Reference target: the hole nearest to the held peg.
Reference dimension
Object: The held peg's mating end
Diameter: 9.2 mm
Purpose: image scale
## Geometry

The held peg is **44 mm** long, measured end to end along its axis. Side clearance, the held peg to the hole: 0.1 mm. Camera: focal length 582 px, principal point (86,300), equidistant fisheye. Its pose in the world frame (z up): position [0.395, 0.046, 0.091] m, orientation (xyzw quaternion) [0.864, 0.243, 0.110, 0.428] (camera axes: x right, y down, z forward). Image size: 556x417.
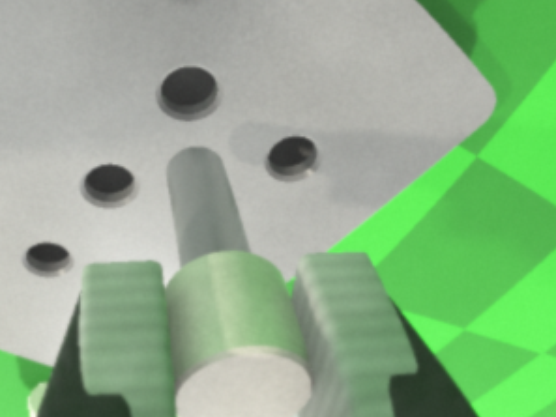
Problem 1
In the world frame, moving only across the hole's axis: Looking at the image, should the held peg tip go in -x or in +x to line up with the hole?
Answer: -x
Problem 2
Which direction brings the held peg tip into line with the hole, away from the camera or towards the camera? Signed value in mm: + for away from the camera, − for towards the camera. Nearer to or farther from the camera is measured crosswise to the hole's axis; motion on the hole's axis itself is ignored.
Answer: -6.7
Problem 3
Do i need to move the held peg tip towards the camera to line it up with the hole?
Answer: yes
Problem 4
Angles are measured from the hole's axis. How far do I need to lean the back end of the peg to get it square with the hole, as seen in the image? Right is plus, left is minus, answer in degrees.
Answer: -2°
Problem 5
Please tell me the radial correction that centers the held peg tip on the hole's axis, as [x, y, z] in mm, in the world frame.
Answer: [-3.8, 5.8, 0.0]
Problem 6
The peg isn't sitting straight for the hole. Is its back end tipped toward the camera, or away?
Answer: Toward
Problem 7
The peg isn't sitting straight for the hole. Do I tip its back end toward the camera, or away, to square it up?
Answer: Away
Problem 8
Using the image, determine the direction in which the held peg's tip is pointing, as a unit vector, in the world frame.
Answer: [0.08, -0.13, -0.99]
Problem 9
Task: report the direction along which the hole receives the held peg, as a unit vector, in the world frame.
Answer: [0.00, 0.00, -1.00]
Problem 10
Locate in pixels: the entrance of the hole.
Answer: (189,93)
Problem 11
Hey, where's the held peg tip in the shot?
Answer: (194,169)
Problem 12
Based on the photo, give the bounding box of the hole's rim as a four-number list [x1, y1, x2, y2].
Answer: [161, 68, 218, 117]
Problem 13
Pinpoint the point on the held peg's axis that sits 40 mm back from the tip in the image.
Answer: (238,371)
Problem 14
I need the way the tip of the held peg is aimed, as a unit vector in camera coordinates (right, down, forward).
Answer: [0.02, -0.69, 0.72]
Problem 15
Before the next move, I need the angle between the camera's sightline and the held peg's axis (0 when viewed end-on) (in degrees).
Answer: 32°
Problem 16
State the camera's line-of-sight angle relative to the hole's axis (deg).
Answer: 33°
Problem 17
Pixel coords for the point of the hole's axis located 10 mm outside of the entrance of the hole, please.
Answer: (197,128)
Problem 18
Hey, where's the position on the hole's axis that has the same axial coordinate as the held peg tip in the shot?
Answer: (198,133)
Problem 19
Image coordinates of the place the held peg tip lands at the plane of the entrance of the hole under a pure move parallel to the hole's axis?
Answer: (186,127)
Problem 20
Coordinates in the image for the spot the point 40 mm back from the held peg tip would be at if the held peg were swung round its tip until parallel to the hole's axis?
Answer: (229,402)
